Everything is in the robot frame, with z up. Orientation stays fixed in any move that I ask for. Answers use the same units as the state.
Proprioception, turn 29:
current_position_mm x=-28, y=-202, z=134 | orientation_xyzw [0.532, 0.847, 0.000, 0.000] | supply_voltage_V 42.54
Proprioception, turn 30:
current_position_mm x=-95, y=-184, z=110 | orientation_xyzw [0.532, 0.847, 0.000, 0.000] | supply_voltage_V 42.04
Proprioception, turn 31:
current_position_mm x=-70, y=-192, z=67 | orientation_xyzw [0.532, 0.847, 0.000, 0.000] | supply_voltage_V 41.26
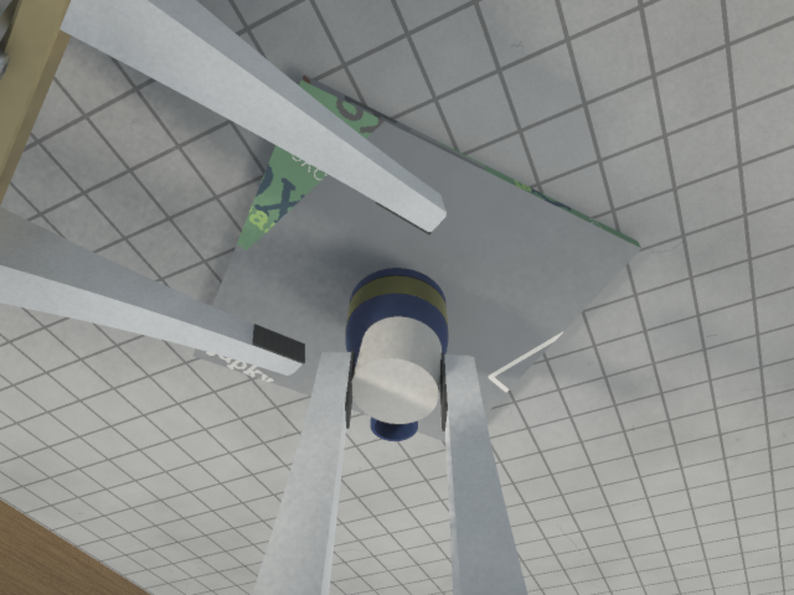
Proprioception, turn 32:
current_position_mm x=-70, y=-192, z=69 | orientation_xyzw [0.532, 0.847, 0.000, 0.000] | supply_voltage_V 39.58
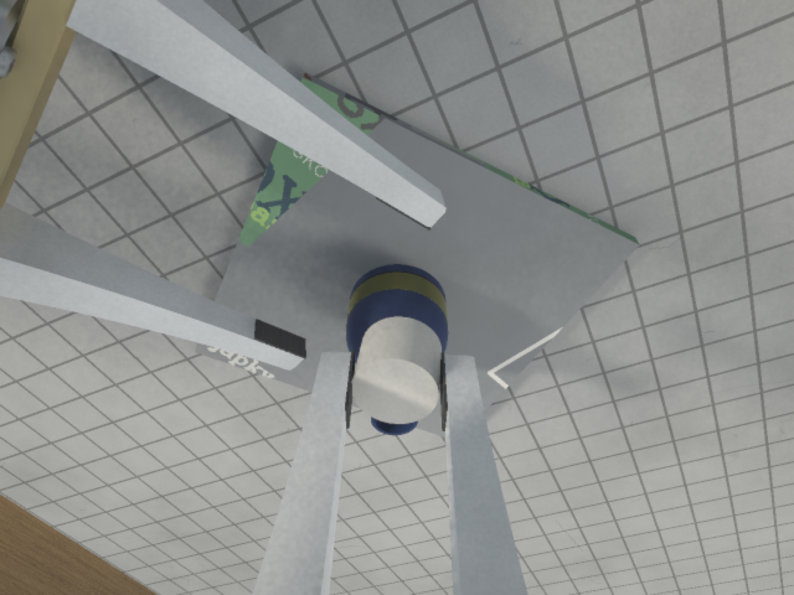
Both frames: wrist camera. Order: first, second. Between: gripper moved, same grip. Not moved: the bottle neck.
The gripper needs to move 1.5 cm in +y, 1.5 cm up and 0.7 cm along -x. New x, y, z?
x=-77, y=-177, z=84

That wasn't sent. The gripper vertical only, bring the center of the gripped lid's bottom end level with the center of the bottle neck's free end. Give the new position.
x=-70, y=-192, z=63
